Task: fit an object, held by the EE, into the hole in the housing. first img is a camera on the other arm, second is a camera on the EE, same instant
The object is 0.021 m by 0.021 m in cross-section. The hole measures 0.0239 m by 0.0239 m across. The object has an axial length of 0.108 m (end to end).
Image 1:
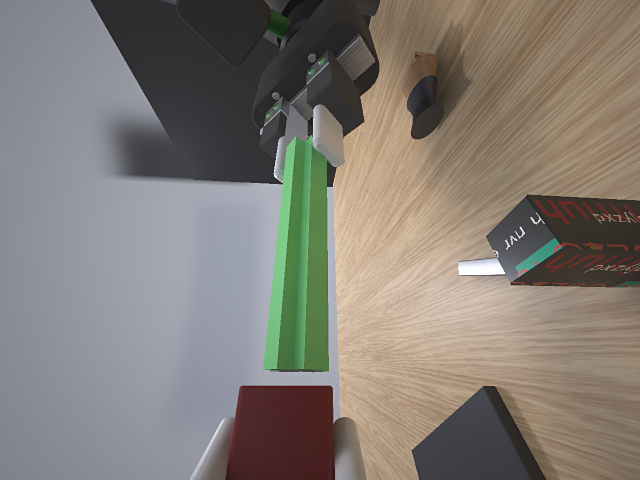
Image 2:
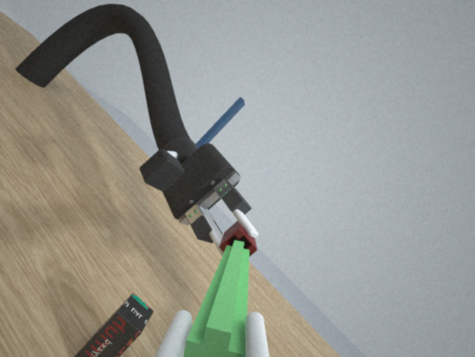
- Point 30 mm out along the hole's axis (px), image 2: (237, 262)
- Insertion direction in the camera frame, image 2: [0.03, 0.00, 1.00]
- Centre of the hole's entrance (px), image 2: (238, 248)
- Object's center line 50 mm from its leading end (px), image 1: (302, 243)
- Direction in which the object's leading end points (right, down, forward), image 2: [0.08, 0.05, 1.00]
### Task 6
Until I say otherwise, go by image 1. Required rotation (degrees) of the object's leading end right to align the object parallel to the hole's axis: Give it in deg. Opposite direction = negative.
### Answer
0
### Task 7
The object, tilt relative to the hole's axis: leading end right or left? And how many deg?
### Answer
0 degrees
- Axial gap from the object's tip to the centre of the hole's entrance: 5.4 mm
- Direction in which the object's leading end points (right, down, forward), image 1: [-0.01, 0.86, -0.50]
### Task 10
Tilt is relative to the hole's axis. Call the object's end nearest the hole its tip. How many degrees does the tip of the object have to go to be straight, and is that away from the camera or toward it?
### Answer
4°, toward the camera
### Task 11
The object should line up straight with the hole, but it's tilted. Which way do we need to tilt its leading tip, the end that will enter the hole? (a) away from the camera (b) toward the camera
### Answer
b
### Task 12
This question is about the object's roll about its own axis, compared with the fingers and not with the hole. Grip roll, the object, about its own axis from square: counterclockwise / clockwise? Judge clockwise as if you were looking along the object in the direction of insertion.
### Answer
Clockwise
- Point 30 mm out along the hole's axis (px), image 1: (295, 300)
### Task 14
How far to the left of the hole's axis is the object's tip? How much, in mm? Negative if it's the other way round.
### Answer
-1.9
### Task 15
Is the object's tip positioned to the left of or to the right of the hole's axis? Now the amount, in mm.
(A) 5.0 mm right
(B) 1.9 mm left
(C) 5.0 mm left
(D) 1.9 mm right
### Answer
D
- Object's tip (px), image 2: (237, 252)
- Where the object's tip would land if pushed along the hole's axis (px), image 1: (296, 388)
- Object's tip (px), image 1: (296, 370)
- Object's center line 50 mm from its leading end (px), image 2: (231, 278)
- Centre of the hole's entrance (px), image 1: (290, 388)
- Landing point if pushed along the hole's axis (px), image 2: (237, 250)
